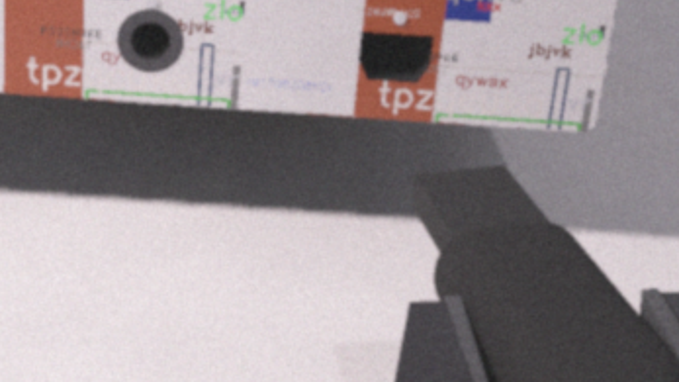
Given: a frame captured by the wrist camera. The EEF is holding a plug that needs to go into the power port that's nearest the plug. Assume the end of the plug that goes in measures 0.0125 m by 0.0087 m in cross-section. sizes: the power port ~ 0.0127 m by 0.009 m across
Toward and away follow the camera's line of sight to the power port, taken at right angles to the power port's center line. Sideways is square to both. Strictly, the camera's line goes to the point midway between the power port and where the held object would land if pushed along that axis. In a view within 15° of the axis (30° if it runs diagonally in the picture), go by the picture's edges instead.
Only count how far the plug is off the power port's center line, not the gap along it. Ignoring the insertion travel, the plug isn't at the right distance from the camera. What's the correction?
Bring it closer to the camera.
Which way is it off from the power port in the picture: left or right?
Right
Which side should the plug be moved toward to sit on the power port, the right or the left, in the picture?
left
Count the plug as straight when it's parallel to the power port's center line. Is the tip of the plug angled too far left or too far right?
Too far left
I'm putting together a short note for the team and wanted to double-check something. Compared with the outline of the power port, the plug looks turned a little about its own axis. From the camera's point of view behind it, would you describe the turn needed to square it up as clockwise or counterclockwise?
Clockwise
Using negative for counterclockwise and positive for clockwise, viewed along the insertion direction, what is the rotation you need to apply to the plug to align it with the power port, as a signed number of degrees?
+7°
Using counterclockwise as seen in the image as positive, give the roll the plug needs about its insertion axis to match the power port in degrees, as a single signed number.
-7
